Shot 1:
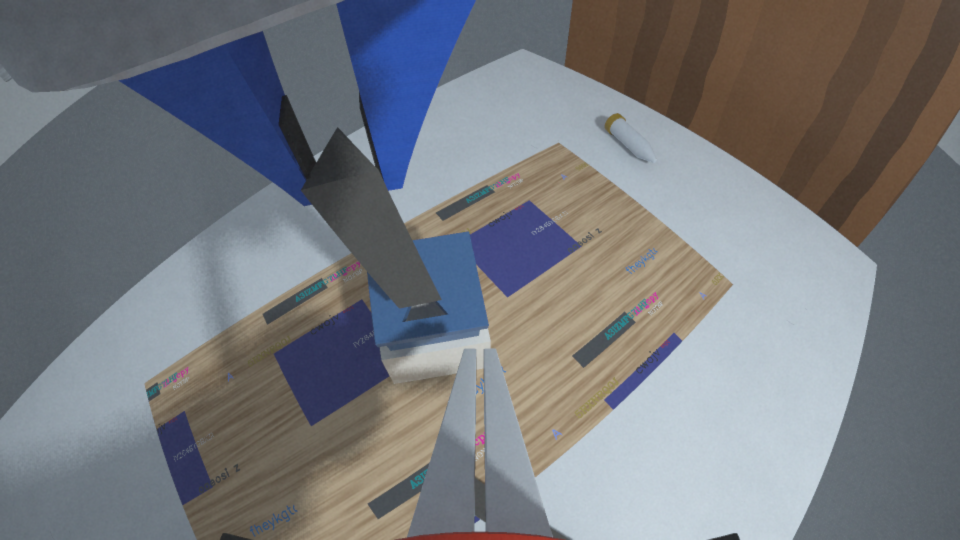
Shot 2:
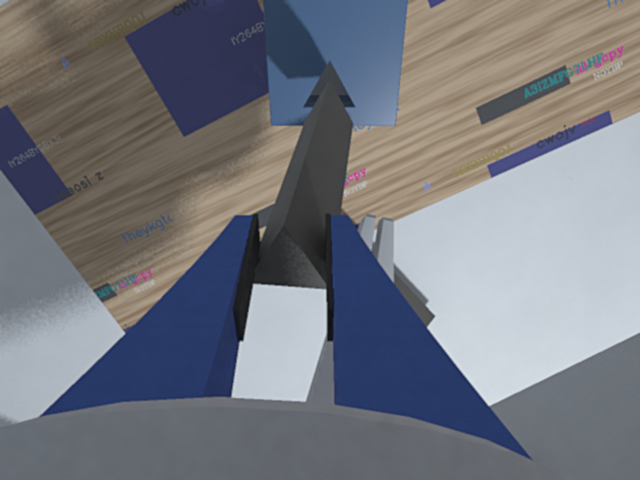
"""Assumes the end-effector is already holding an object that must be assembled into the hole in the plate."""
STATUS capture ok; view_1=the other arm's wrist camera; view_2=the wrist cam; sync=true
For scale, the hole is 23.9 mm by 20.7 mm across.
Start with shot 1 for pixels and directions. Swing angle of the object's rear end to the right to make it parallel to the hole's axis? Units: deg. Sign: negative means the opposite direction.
6.3
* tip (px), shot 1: [418, 292]
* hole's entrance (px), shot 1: [423, 305]
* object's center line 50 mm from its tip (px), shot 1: [391, 248]
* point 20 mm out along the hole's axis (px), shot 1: [419, 292]
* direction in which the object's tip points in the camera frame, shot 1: [0.06, 0.36, 0.93]
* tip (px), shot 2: [329, 108]
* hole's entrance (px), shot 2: [329, 92]
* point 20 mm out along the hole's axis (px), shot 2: [330, 108]
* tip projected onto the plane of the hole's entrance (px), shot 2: [328, 92]
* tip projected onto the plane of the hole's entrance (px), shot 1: [422, 305]
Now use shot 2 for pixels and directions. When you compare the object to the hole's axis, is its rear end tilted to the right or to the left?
left
